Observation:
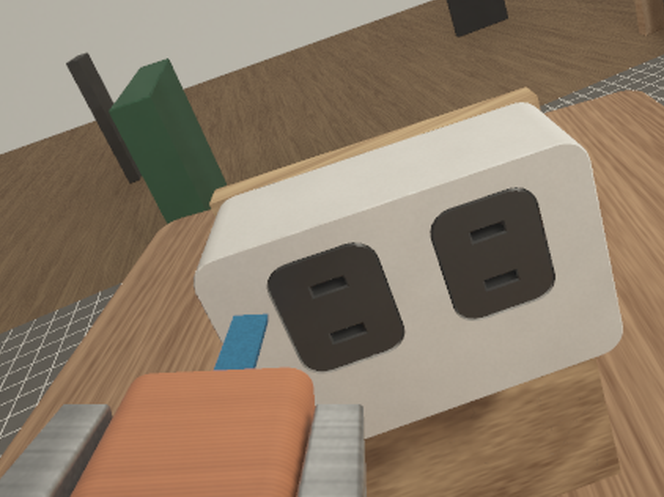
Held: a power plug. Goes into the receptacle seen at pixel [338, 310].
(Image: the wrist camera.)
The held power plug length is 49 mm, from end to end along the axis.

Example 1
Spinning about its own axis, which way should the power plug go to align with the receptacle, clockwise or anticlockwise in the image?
It should go anticlockwise.
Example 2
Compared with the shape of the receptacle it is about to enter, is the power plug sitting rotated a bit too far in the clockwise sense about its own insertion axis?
Yes
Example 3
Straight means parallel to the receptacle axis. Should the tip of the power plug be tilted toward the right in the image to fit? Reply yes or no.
no
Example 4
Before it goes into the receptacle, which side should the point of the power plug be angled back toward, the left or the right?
It should be angled back toward the left.
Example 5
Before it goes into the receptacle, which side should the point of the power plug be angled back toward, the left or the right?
It should be angled back toward the left.
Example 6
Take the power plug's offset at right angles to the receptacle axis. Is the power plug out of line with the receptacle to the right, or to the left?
left
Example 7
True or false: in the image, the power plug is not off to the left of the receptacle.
False
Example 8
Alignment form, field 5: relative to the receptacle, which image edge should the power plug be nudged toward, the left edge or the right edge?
Right edge
